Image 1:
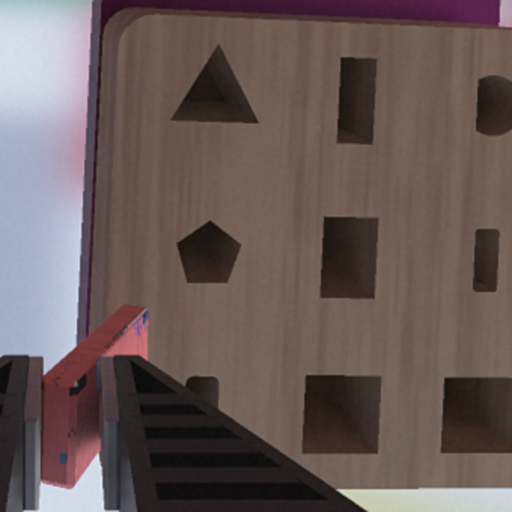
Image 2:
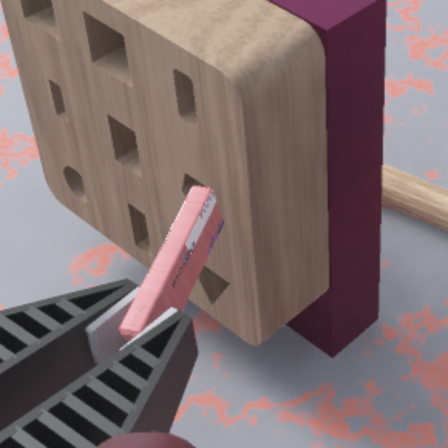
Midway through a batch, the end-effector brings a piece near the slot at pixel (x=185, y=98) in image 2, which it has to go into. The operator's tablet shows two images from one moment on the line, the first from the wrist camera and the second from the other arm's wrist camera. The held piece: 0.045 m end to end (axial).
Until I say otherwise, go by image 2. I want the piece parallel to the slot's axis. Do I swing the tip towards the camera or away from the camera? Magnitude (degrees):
10° towards
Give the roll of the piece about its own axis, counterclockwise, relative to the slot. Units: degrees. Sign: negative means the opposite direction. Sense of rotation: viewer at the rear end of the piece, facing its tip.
3
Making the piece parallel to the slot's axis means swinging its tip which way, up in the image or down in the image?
down
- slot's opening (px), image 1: (201, 413)
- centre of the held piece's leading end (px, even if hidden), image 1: (135, 343)
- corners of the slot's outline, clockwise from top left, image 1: (185, 375), (219, 376), (216, 451), (182, 451)
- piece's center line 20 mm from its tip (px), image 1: (105, 376)
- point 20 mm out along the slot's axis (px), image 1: (227, 479)
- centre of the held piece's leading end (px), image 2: (209, 202)
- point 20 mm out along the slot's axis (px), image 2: (123, 134)
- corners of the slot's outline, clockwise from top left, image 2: (172, 66), (192, 78), (198, 129), (179, 116)
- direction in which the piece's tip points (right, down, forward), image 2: [0.26, -0.75, 0.61]
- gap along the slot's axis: 9.2 mm
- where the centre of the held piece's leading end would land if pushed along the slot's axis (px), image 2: (236, 185)
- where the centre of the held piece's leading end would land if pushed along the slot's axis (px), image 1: (128, 321)
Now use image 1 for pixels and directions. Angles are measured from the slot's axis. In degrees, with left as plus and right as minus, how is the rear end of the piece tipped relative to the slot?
+18°
